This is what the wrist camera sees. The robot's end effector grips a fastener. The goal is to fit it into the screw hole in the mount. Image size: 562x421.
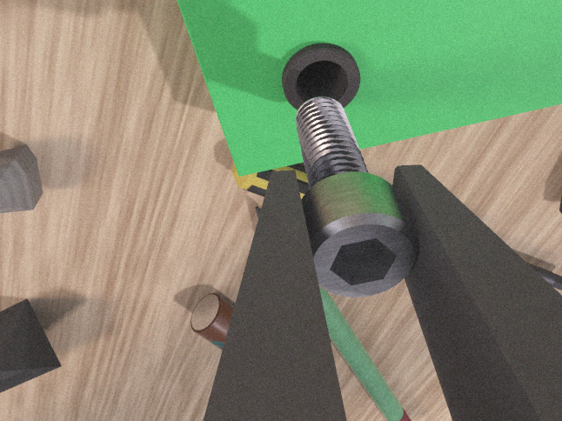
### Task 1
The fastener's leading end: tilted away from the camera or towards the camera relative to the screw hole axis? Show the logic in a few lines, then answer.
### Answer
If it were straight, the fastener would be seen about 34° from end-on
It's seen about 32° from end-on
Its tail end leans 34 - 32 = 2° towards the camera, so its leading end points away from the camera
So: away
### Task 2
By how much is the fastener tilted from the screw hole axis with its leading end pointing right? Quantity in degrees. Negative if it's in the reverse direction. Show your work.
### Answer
Leading end at (319, 116)
30 mm back along its center line: (351, 223)
If it were straight, that would be at (350, 227)
The difference has a component of 1.7 px right
At about 6.95 px/mm, that's 1.7 / 6.95 = 0.2 mm
Its tail end leans asin(0.2 / 30) = 0° that way
So: 0
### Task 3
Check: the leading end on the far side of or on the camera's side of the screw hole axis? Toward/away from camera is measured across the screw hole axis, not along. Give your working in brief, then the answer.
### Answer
Leading end at (319, 116), screw hole at (321, 84)
Gap along the axis ≈ 7.2 mm
Pushed straight in, it lands at (314, 98)
Its miss has a component of 11.4 px away from the camera
Scale that way ≈ 4.13 px/mm
Offset = 11.4 / 4.13 = 2.8 mm
So: far side
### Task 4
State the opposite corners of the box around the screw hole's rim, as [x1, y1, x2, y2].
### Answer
[295, 60, 348, 106]
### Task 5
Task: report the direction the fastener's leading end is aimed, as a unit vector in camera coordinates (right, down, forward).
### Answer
[-0.03, -0.50, 0.87]
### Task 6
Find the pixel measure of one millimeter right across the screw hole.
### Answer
4.9
